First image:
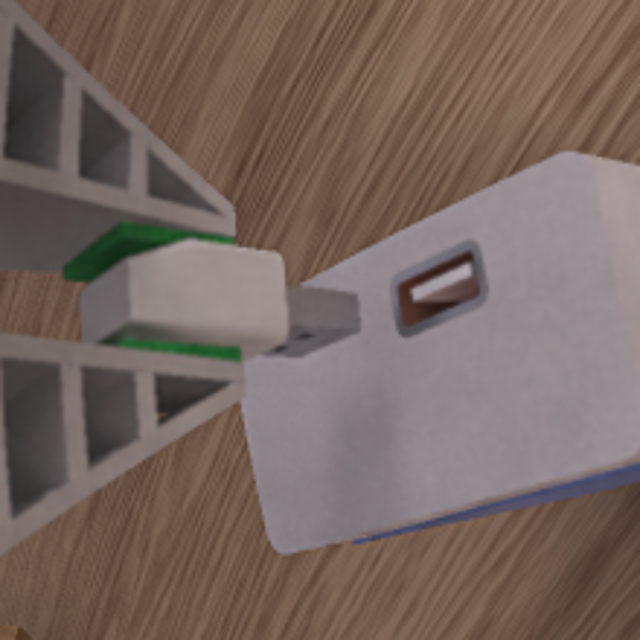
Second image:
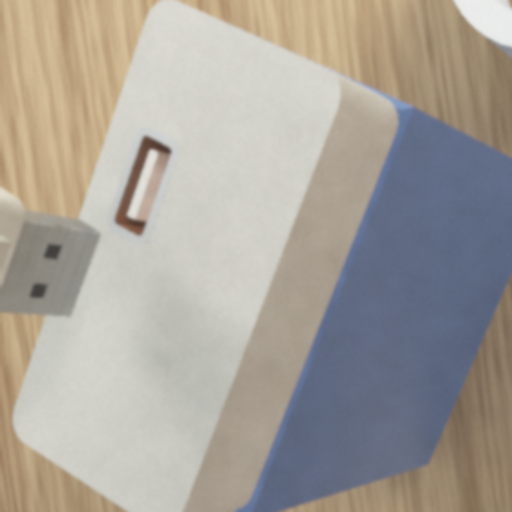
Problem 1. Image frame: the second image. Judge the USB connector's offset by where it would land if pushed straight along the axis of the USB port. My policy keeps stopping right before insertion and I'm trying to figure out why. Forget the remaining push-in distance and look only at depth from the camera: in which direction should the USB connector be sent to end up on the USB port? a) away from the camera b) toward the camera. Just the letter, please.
b
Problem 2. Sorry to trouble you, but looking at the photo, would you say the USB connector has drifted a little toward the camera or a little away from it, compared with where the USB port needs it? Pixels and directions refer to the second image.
away
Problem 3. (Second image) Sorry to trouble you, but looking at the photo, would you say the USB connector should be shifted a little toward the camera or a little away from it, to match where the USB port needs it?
toward
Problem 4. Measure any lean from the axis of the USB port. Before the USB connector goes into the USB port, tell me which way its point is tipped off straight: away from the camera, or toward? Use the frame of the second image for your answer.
Toward
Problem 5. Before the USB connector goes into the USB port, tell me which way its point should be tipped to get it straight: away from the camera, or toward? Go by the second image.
Away
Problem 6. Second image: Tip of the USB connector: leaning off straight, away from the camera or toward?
Toward
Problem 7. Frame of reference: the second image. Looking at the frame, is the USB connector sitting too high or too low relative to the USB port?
Too low
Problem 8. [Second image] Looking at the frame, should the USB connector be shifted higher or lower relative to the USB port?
Higher
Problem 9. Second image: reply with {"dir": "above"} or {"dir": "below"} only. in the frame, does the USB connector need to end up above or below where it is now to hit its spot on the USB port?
{"dir": "above"}
